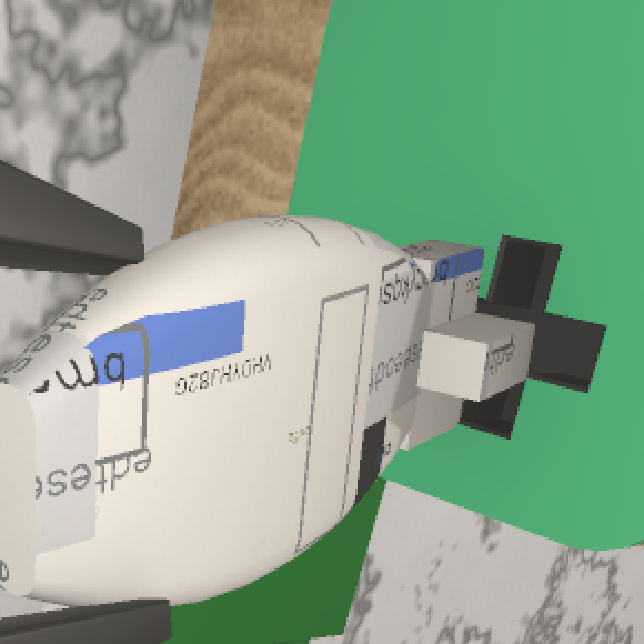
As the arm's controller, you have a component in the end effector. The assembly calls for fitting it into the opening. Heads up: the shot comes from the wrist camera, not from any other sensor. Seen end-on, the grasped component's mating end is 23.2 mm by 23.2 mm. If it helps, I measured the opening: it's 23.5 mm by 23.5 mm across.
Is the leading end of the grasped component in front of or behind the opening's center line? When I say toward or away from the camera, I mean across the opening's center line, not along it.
behind
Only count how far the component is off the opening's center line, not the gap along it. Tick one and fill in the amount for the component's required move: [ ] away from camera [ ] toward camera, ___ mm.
Toward camera, 6.3 mm
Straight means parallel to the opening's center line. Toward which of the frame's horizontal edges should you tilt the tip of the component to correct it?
Toward the bottom edge
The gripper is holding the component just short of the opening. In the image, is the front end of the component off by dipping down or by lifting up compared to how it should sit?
up
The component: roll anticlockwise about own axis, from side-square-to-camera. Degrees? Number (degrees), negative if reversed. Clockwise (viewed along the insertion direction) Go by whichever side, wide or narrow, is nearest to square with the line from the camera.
-30
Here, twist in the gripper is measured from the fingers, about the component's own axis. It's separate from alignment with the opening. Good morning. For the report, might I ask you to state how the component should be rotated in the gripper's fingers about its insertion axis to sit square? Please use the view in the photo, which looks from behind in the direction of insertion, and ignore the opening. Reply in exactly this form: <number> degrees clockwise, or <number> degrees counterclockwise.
20 degrees counterclockwise
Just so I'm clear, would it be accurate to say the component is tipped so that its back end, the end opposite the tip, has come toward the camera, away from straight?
Yes
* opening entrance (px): (506, 337)
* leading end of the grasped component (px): (448, 332)
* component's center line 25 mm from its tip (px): (345, 370)
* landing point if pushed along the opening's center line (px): (462, 333)
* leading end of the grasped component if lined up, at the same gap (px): (492, 336)
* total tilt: 13°
